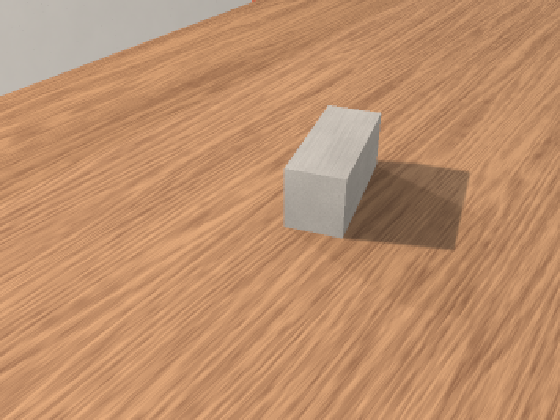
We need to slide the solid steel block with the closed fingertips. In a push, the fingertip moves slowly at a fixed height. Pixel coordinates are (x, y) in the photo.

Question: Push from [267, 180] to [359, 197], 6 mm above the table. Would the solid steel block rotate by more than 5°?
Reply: Yes
